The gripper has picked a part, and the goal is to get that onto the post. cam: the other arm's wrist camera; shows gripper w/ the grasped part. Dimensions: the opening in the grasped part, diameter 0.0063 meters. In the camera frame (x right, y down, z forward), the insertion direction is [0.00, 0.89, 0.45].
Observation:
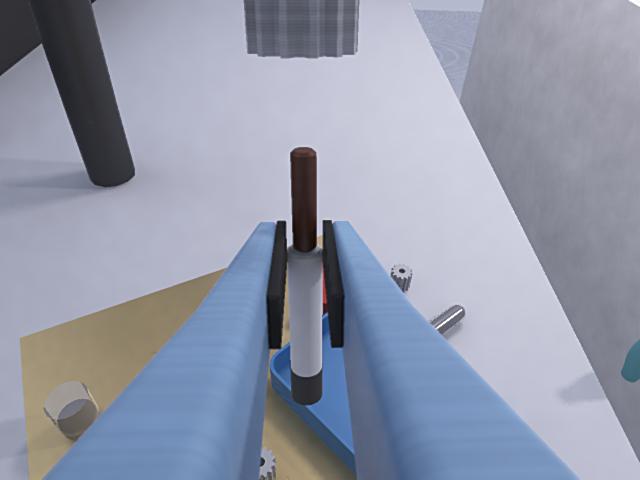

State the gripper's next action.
It's lined up and straight, so guide it straight on.
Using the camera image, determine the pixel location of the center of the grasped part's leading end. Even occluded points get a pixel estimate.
[302, 51]
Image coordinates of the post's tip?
[303, 149]
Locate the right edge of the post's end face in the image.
[313, 149]
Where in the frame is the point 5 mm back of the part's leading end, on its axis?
[302, 22]
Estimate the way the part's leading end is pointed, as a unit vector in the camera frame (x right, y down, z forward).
[-0.01, 0.89, 0.46]
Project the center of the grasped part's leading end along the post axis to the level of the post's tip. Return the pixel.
[303, 149]
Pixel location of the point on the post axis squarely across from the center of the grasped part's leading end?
[301, 51]
